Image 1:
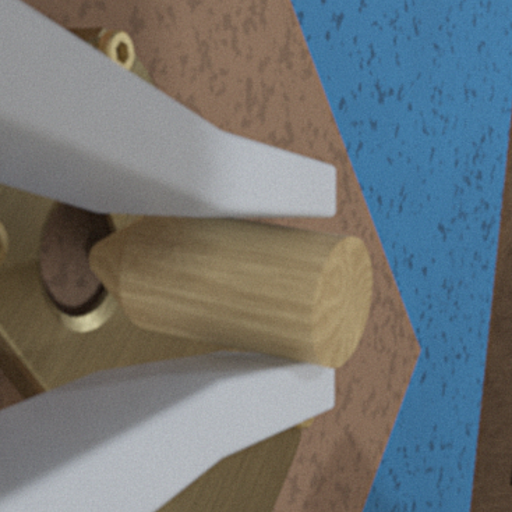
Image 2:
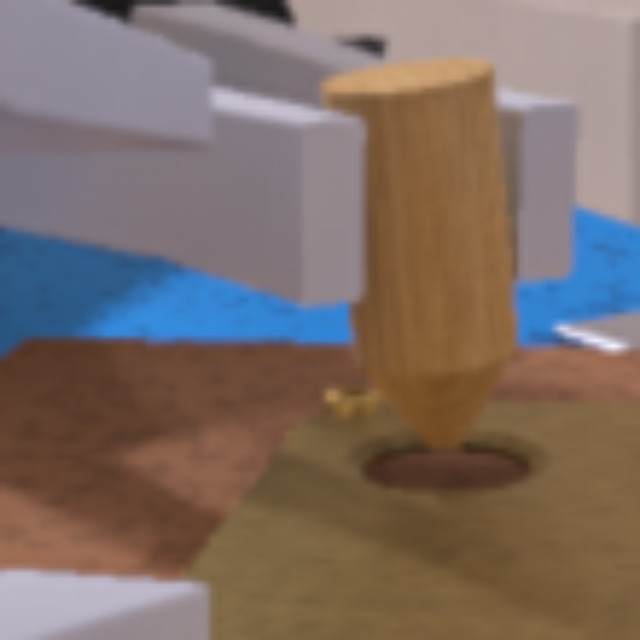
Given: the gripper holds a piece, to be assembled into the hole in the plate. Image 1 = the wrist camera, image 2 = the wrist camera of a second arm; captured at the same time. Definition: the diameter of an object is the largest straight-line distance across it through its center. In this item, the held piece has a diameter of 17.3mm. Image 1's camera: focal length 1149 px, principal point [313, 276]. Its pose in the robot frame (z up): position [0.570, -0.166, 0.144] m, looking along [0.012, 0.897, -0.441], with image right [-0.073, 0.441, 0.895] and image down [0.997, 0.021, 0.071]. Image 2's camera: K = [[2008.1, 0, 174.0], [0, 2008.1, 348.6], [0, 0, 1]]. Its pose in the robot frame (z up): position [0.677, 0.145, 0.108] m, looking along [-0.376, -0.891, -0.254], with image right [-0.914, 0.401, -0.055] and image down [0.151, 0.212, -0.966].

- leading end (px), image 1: [98, 257]
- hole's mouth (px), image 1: [87, 256]
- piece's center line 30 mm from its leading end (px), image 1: [280, 290]
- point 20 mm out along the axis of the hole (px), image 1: [205, 265]
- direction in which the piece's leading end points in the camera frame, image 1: [-0.88, -0.16, 0.44]
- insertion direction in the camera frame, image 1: [-0.89, -0.07, 0.44]
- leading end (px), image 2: [445, 441]
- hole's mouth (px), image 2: [445, 459]
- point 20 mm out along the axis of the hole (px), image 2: [442, 276]
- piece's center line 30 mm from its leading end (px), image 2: [416, 166]
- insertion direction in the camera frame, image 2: [0.05, 0.97, 0.25]
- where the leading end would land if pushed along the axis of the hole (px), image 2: [446, 459]
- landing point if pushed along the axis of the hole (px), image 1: [87, 256]

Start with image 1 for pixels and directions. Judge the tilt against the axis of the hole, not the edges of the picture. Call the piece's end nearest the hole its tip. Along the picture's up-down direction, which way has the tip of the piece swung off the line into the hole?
Upward

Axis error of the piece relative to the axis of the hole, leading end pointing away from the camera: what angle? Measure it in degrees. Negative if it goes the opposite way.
0

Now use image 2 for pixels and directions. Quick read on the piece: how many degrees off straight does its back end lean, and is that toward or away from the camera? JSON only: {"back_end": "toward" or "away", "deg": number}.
{"back_end": "toward", "deg": 2}

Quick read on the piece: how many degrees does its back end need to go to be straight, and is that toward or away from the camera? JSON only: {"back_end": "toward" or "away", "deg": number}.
{"back_end": "away", "deg": 2}
